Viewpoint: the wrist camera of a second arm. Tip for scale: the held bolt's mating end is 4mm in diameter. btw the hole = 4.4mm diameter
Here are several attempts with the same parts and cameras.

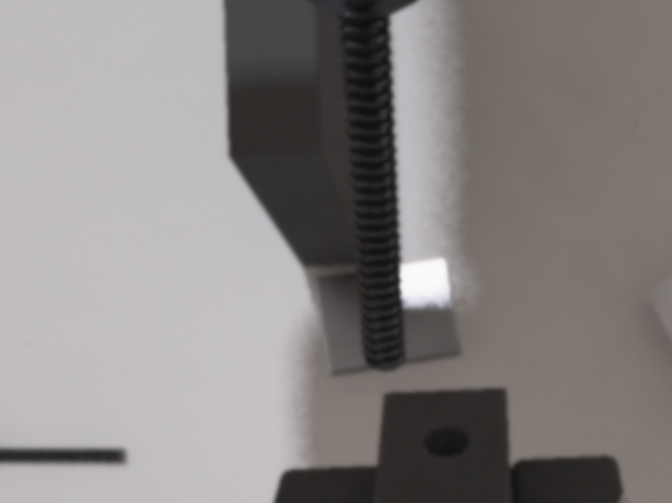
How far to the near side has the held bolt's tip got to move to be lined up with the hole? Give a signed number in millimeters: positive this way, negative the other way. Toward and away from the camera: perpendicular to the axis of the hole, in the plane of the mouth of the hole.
1.9
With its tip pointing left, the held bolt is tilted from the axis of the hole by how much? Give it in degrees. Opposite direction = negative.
3
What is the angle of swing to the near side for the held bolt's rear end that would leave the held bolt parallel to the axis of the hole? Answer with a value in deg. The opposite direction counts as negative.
-2
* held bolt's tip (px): [384, 360]

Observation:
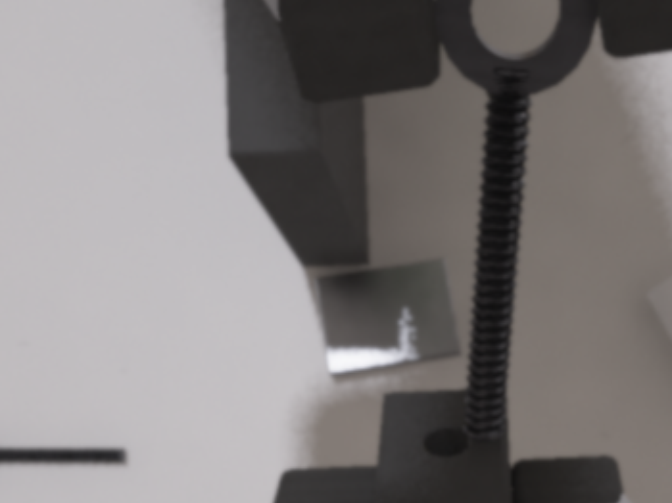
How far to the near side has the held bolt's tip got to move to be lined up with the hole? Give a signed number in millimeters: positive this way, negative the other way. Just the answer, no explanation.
0.1
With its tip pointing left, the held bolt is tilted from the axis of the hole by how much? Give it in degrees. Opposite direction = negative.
7
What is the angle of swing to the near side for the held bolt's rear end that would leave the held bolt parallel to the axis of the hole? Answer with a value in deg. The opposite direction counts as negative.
10
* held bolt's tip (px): [483, 432]

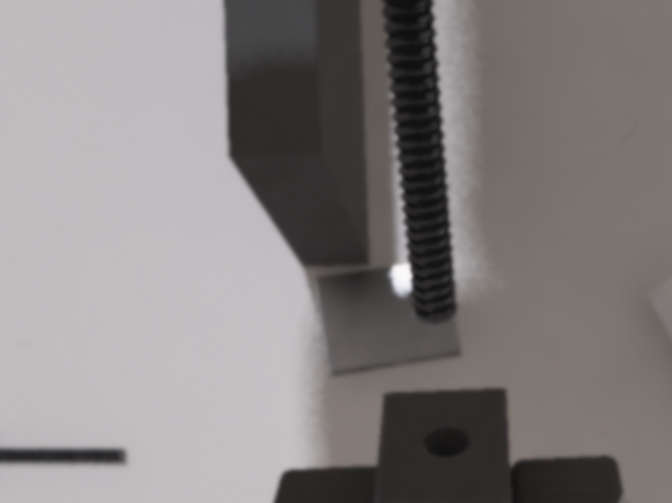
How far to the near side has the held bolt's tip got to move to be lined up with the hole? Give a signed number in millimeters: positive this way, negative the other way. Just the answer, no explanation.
0.0
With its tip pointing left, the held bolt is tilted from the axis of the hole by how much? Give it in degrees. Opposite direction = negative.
0
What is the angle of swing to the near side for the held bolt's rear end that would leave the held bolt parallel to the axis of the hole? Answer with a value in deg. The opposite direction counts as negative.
0
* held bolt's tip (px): [435, 313]

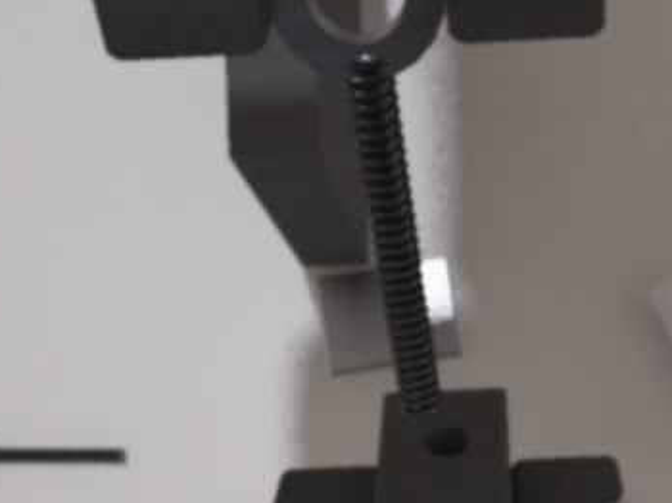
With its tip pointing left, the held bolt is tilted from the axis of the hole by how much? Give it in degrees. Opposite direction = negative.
-2
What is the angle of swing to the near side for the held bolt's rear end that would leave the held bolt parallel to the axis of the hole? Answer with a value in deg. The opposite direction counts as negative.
1
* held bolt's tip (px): [422, 409]

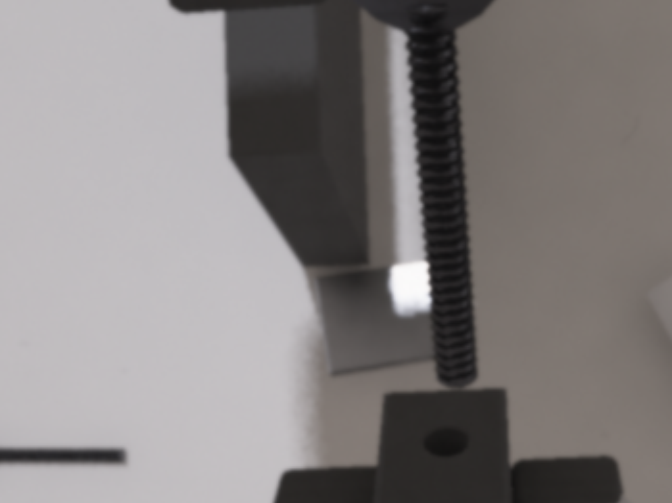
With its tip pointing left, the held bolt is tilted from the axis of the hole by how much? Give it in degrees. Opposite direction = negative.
0
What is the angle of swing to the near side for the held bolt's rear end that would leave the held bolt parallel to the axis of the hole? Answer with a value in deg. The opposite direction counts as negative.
0
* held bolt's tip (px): [457, 377]

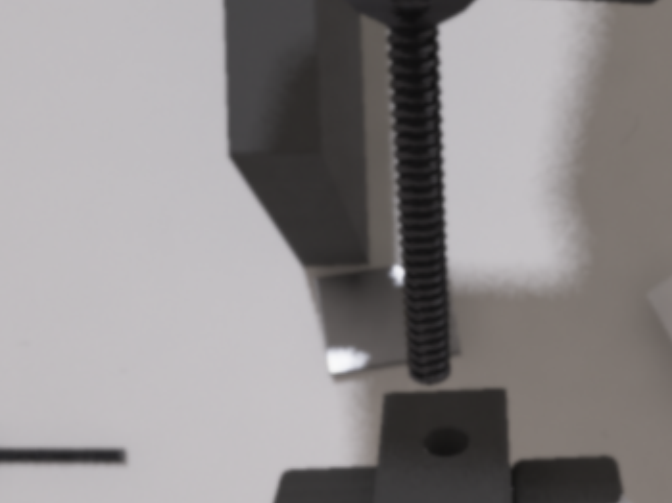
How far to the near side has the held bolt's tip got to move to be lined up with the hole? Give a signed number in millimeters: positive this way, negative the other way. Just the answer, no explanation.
-0.4
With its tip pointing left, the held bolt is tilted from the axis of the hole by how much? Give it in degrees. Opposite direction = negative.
2
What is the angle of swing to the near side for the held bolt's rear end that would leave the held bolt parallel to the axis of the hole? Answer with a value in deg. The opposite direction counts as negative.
-1
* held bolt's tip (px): [429, 373]

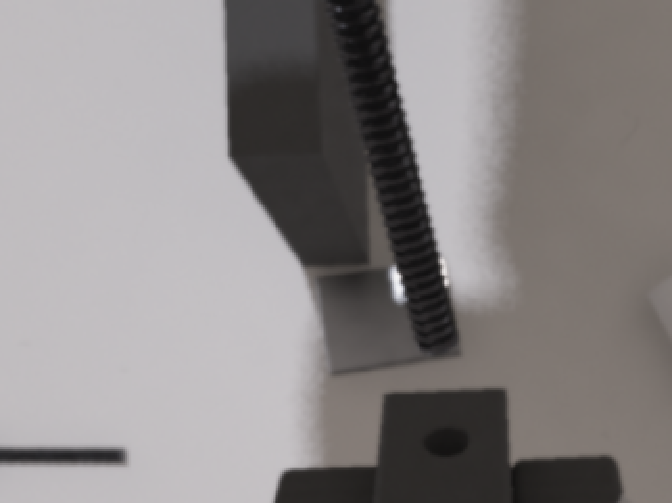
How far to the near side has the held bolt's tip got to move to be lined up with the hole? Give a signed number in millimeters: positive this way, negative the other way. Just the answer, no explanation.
-1.5
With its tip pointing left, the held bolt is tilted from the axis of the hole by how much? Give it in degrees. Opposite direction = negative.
-8
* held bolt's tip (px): [438, 343]

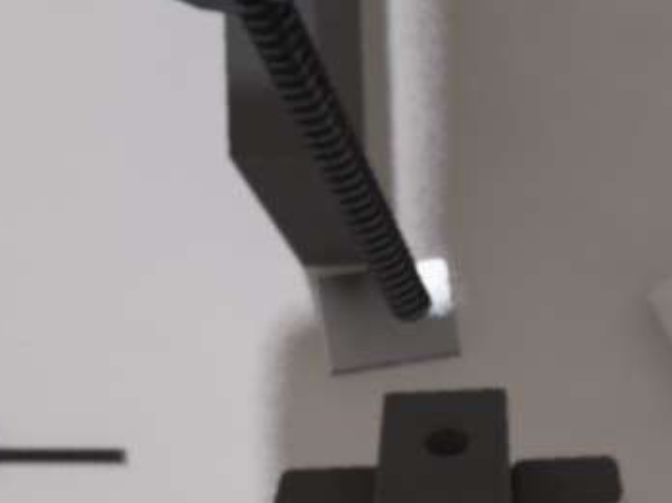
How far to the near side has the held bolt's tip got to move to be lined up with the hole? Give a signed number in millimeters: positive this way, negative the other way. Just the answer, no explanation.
2.4
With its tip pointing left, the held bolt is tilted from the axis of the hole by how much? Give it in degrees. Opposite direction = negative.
-14
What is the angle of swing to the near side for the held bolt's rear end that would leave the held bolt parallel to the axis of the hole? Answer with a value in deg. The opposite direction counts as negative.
-14
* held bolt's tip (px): [412, 307]
